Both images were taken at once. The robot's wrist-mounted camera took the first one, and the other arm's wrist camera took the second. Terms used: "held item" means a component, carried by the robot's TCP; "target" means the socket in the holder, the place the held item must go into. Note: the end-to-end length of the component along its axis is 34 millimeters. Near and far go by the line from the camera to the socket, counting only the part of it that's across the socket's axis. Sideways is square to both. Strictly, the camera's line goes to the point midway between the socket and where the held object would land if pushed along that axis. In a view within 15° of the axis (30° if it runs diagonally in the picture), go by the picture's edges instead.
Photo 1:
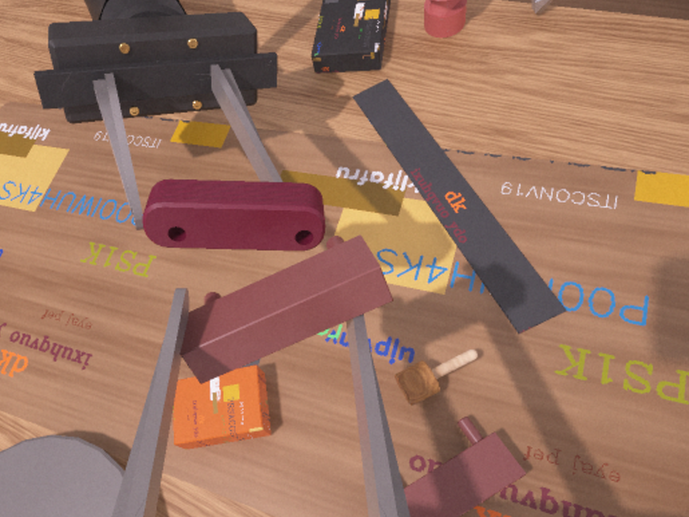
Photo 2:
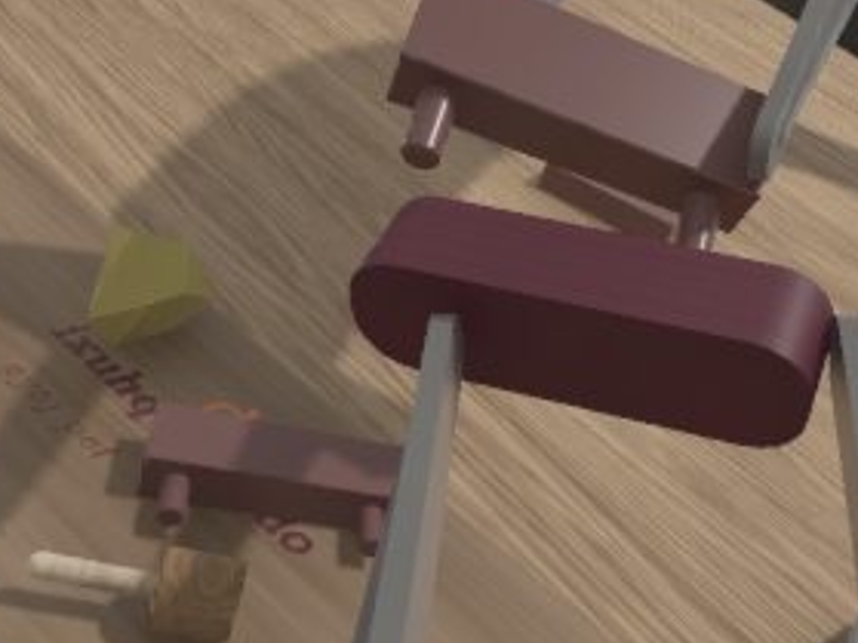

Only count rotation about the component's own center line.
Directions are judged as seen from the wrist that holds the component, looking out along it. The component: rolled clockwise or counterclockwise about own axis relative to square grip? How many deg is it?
Counterclockwise, 26°

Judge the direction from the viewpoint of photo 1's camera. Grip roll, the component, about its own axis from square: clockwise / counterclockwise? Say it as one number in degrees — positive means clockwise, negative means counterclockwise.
-26

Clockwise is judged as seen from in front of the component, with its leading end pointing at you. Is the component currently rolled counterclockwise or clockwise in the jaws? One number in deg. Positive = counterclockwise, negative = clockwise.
-26
